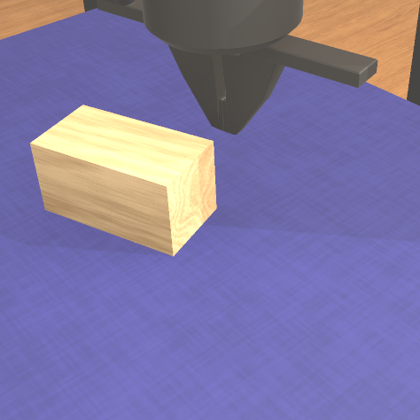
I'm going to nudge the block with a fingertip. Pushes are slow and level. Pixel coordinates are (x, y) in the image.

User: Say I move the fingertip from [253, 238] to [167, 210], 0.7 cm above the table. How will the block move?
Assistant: It slides along with almost no turn.
